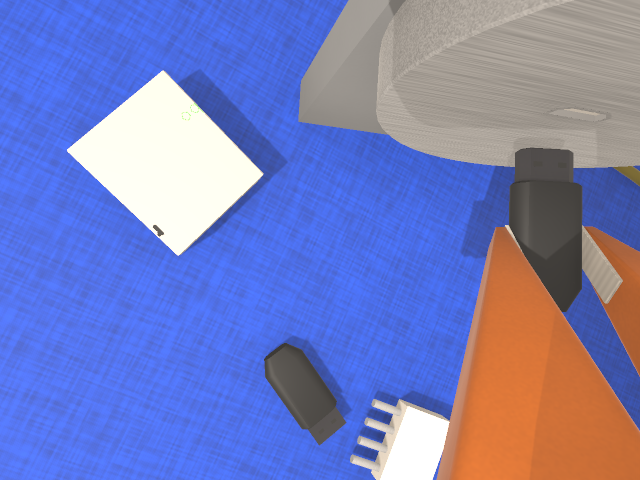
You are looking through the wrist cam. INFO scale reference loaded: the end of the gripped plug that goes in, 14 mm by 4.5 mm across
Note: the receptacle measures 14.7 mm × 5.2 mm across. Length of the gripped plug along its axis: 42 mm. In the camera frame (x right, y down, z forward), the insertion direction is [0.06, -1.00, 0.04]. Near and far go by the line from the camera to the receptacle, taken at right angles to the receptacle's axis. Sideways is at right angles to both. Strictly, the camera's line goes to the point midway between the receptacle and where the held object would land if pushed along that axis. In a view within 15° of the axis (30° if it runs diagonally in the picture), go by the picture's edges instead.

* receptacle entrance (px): (580, 114)
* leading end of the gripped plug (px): (545, 150)
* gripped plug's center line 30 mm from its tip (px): (544, 265)
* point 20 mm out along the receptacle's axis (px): (577, 195)
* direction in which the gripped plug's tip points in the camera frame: [0.06, -0.99, 0.09]
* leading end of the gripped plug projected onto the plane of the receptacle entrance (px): (546, 122)
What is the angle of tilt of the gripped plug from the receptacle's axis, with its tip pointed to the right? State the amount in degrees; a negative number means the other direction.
-1
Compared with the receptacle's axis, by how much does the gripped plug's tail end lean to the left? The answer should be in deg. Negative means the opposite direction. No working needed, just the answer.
-1
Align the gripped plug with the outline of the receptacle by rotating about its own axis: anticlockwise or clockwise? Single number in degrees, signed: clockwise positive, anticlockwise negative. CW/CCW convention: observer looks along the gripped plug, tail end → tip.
16
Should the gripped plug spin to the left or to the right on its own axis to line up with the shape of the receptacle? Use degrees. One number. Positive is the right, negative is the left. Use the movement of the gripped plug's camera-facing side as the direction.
16
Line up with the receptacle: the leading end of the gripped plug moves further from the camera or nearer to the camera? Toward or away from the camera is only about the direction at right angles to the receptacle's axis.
nearer
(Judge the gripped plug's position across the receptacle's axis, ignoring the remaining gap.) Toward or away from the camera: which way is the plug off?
Away from the camera
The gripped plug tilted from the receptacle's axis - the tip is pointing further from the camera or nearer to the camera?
further
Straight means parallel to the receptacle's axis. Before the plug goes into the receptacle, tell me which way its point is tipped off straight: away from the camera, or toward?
Away
